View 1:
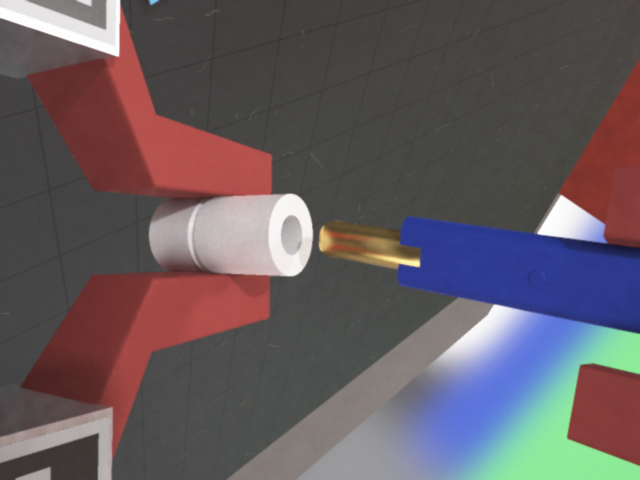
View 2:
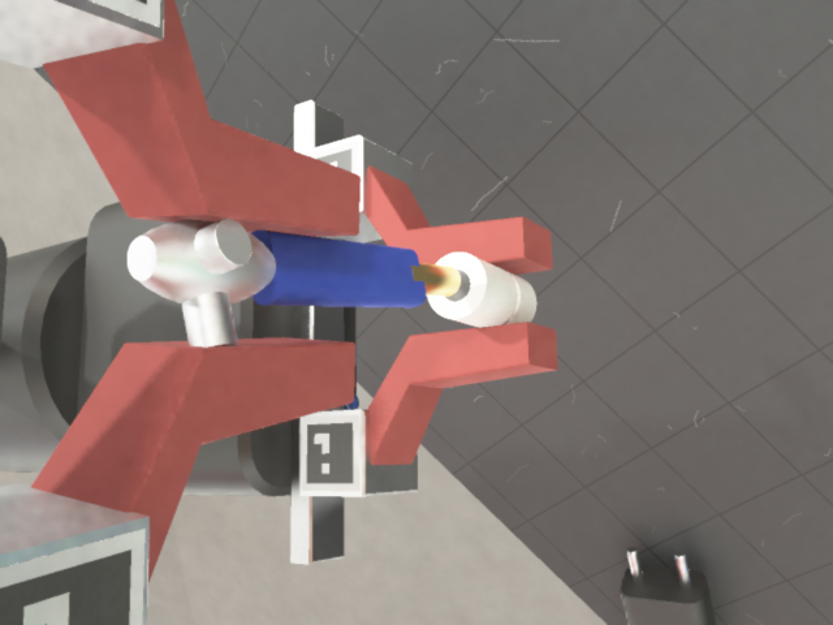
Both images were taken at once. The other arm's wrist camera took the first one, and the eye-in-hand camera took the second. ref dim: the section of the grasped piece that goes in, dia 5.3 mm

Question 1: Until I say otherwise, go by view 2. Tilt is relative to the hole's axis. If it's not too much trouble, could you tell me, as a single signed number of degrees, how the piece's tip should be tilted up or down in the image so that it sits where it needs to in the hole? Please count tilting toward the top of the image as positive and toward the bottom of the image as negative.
-8.1°
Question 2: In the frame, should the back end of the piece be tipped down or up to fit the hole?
up
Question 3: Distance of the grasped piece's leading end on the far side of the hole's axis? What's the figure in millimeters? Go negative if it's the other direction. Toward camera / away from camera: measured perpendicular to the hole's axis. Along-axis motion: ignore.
-1.4
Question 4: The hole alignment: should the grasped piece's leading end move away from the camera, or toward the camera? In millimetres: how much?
away, 1.4 mm
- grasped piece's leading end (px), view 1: (327, 237)
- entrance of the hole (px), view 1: (291, 235)
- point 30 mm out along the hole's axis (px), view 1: (498, 235)
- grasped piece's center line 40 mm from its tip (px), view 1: (632, 289)
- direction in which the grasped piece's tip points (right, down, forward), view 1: [-0.84, -0.14, 0.52]
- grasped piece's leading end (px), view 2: (449, 281)
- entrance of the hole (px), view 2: (455, 285)
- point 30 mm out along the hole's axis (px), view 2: (360, 249)
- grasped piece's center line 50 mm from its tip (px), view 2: (243, 265)
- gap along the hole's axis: 5.2 mm
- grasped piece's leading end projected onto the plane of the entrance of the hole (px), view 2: (462, 286)
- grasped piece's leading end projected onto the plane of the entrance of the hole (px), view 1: (296, 237)
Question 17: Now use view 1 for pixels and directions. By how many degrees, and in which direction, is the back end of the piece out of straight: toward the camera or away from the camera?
1.7°, toward the camera
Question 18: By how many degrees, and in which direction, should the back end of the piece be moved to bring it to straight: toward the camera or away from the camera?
1.7°, away from the camera
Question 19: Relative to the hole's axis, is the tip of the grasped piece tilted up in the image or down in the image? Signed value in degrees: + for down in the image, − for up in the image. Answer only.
-8.2
